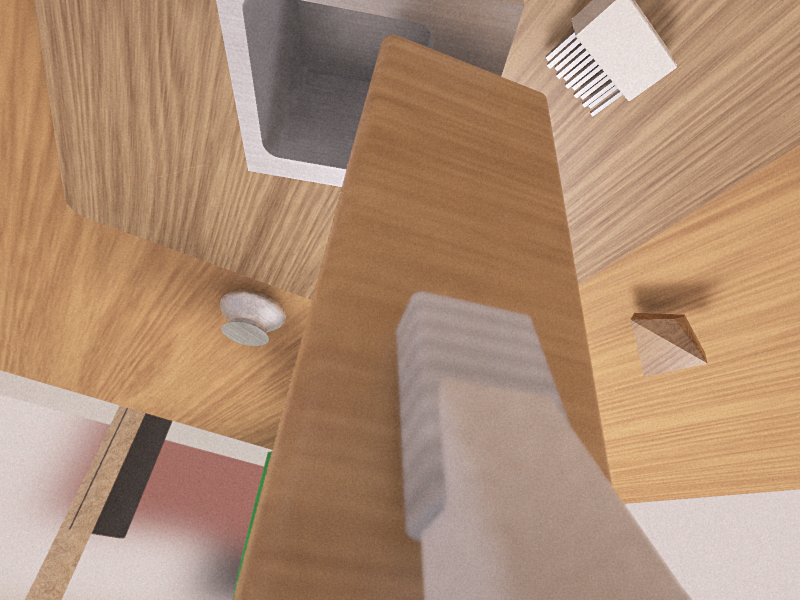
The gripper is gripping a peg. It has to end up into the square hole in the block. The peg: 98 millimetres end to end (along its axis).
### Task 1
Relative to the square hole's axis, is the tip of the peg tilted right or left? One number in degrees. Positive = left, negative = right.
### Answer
0

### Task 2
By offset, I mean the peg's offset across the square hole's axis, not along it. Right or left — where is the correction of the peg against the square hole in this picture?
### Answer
Left

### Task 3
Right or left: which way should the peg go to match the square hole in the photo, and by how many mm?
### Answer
Left, 25.6 mm

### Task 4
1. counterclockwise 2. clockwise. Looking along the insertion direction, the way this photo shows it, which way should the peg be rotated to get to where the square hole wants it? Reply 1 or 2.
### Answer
1

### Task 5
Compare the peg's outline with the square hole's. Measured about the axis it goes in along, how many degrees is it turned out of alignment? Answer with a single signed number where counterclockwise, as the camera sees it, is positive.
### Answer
-10 degrees
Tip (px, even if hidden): [437, 137]
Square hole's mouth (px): [337, 100]
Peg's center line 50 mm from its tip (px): [423, 307]
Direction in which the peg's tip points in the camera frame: [0.10, -0.81, 0.57]
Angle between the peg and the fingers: 15°
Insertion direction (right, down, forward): [0.10, -0.81, 0.57]
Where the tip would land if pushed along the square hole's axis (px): [439, 121]
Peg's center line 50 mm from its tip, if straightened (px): [423, 307]
